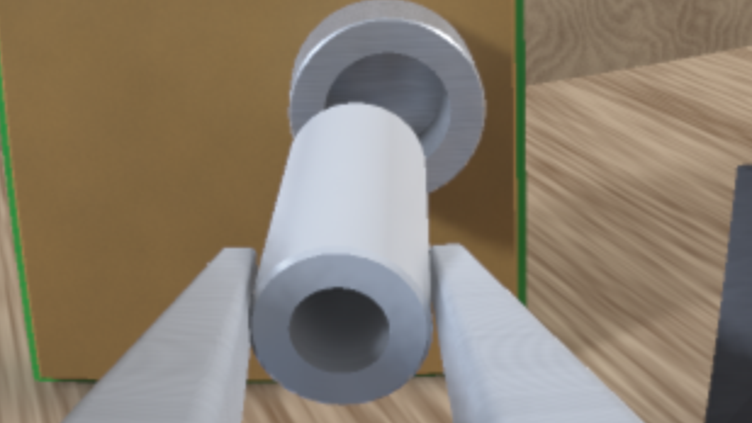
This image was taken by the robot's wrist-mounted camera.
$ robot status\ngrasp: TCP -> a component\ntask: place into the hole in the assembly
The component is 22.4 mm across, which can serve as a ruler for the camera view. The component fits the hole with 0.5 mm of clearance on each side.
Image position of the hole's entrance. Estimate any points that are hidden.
(387, 113)
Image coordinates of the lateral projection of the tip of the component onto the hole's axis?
(394, 163)
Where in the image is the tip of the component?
(356, 167)
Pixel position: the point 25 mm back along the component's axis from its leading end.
(350, 227)
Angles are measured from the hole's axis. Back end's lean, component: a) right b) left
b
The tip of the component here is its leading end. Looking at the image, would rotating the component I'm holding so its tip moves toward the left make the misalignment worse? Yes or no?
No
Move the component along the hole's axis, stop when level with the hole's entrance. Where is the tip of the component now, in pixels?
(353, 117)
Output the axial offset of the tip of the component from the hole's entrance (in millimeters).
26.9 mm
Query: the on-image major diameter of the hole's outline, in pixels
127 px
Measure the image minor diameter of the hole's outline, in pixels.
118 px
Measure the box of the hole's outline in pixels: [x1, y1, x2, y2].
[324, 52, 450, 171]
